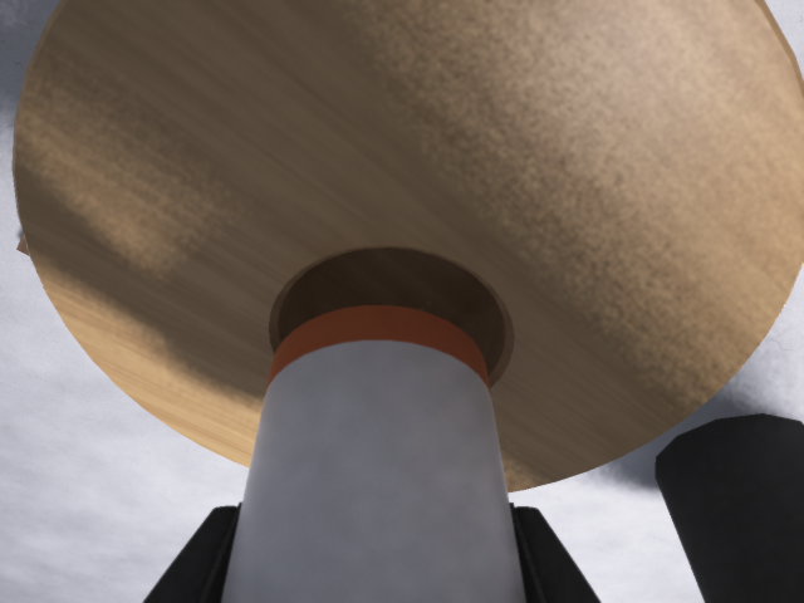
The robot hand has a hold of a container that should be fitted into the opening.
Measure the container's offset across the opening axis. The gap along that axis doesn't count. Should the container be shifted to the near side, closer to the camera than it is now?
Yes
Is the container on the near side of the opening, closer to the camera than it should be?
No
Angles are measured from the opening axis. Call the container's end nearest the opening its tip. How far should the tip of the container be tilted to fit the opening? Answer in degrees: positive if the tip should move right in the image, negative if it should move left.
+4°
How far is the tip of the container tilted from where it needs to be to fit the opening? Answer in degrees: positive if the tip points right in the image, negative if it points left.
-4°
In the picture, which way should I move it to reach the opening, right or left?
right
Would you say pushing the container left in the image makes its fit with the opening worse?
Yes
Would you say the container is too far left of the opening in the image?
Yes
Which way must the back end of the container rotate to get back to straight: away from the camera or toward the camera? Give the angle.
Toward the camera, 3°
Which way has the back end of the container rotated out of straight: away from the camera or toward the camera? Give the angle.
Away from the camera, 3°
